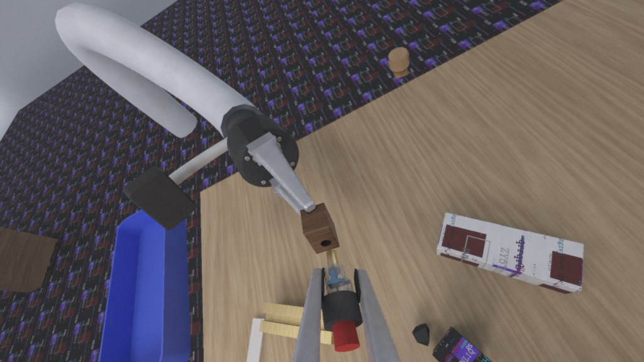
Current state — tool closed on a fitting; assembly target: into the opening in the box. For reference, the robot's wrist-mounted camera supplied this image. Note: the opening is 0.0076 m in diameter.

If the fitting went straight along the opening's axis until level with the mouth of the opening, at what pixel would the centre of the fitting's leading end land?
(328, 240)
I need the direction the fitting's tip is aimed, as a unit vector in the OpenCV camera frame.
[-0.12, -0.67, 0.73]
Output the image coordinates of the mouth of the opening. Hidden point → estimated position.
(325, 243)
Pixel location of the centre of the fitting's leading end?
(331, 252)
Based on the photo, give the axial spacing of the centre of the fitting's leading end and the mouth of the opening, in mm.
9.0
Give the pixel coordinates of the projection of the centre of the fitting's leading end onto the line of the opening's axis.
(328, 254)
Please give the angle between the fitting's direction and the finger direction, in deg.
23.7
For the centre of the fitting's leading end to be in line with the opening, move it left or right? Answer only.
Left
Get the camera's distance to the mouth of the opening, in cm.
18.0 cm
